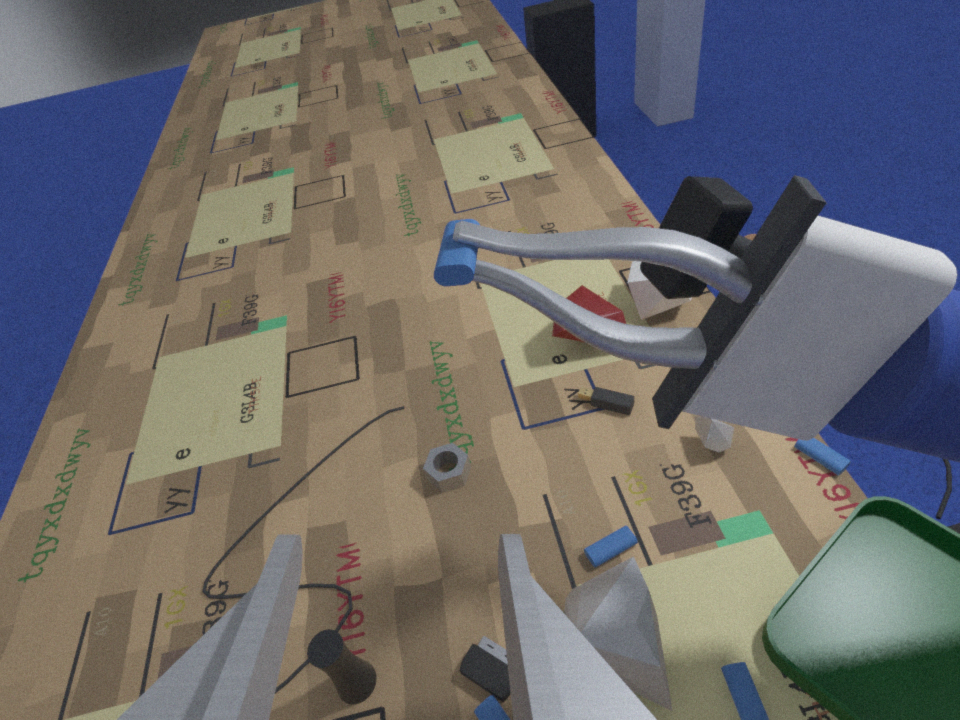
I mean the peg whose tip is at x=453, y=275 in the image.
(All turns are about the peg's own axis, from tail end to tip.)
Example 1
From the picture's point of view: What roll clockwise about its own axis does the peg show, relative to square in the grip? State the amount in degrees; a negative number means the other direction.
-23.0
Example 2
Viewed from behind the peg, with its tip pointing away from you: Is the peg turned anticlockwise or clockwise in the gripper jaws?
Clockwise
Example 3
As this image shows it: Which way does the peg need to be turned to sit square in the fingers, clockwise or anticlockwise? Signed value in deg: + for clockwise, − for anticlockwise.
23.0
